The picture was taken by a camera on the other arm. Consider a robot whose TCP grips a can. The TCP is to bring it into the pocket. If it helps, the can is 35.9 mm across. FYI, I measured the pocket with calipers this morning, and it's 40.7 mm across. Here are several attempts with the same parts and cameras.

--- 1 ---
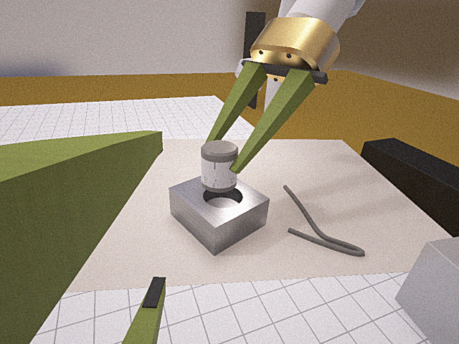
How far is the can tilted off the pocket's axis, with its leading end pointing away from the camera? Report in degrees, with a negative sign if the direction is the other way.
-2

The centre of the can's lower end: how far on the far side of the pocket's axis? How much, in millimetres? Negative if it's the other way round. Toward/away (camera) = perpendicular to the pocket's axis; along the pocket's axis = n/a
7.9
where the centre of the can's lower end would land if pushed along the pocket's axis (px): (218, 191)
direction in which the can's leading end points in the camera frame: [-0.03, 0.88, 0.48]

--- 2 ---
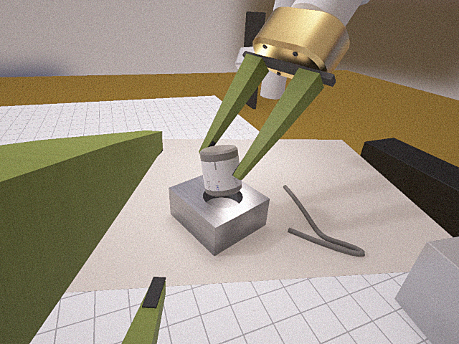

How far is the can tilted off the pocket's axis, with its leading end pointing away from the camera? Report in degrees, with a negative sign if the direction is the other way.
-14

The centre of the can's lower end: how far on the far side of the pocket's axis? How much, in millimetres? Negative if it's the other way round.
-6.1
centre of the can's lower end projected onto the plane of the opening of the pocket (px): (223, 199)
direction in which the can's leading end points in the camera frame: [0.12, 0.95, 0.27]

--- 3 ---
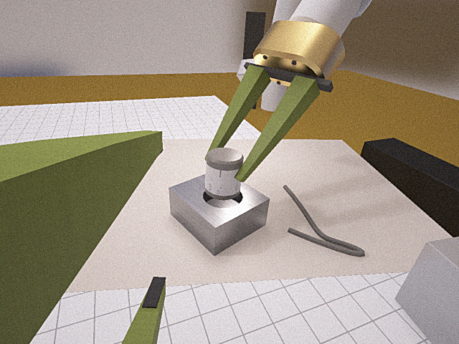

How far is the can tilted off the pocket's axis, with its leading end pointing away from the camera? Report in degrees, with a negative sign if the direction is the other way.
-2

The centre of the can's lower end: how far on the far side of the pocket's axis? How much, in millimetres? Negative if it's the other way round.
5.4
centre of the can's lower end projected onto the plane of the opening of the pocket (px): (222, 192)
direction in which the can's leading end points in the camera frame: [-0.08, 0.88, 0.47]

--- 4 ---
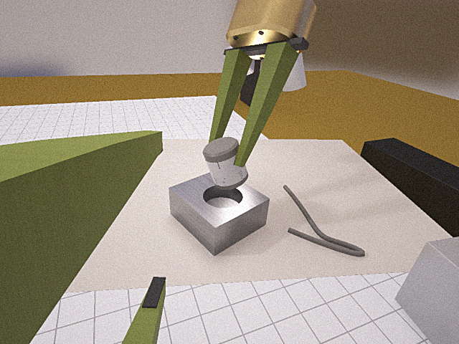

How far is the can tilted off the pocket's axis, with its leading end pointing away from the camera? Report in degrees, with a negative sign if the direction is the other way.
2

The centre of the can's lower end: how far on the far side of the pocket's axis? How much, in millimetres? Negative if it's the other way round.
11.6
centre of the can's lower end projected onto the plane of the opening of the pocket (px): (231, 189)
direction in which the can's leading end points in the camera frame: [0.29, 0.82, 0.50]

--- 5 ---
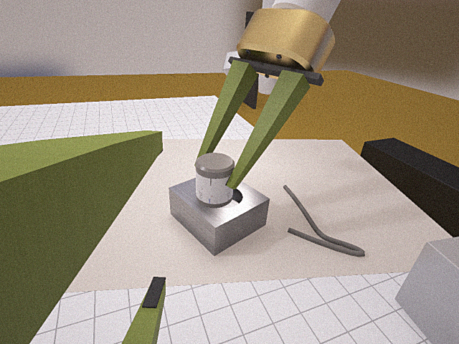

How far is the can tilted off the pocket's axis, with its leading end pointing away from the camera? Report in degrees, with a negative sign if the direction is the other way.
0

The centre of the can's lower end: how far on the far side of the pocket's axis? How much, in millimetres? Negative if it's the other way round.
-6.5
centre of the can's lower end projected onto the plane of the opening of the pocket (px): (214, 199)
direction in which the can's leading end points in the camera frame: [-0.05, 0.86, 0.51]

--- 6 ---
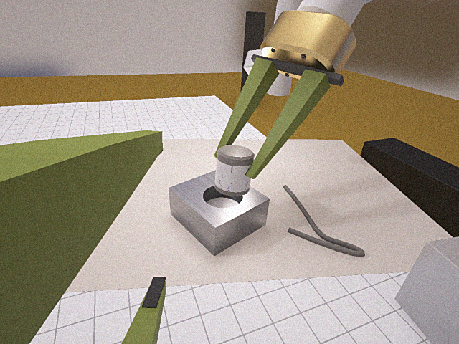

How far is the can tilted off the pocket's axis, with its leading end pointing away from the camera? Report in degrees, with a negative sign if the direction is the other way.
-5

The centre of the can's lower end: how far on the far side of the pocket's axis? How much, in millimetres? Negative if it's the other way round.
7.6
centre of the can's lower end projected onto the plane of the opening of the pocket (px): (231, 192)
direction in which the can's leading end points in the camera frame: [-0.10, 0.90, 0.42]

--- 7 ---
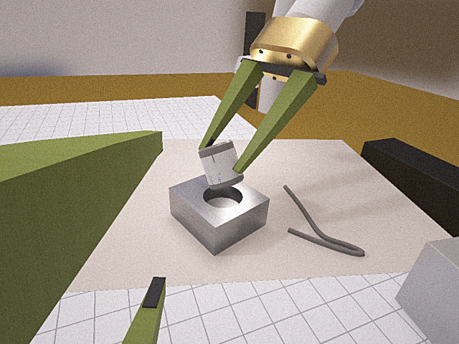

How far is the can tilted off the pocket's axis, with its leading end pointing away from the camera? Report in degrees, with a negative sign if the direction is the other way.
-23

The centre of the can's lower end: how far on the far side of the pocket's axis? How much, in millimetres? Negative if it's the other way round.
4.1
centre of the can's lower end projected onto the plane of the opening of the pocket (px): (227, 193)
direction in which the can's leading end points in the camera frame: [0.32, 0.94, 0.12]

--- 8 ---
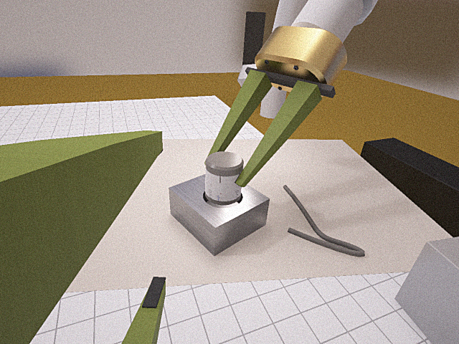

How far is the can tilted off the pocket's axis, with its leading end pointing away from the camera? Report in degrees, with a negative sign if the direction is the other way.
0

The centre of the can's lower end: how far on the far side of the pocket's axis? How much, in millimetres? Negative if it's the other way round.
0.0
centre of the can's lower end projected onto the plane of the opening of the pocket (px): (222, 195)
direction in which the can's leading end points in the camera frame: [-0.05, 0.86, 0.50]
